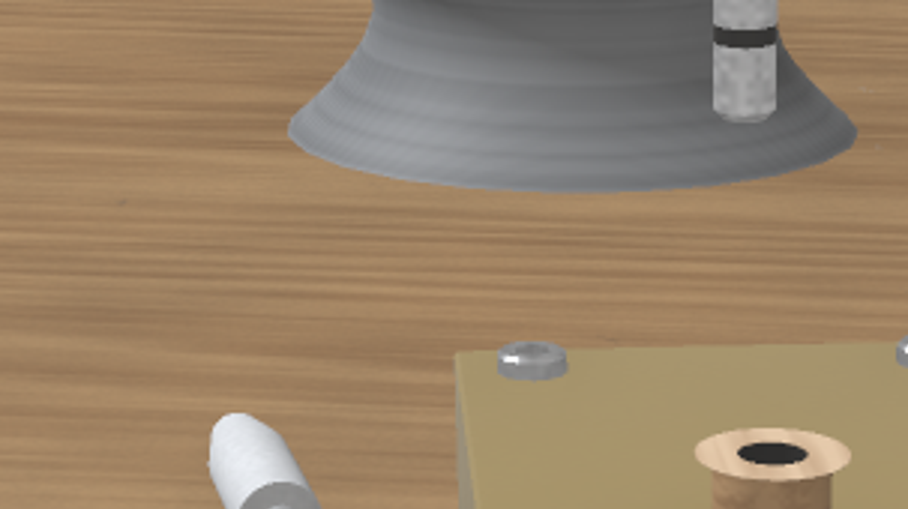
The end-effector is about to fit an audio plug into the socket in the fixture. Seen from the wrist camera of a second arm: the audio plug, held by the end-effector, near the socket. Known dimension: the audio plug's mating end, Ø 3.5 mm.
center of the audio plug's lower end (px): (744, 116)
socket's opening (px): (772, 454)
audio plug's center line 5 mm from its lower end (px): (745, 25)
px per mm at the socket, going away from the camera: 5.5
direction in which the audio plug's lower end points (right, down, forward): [0.00, 0.86, 0.51]
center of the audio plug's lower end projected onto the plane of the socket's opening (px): (736, 455)
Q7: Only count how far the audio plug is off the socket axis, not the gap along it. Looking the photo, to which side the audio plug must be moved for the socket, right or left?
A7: Right
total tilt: 4°
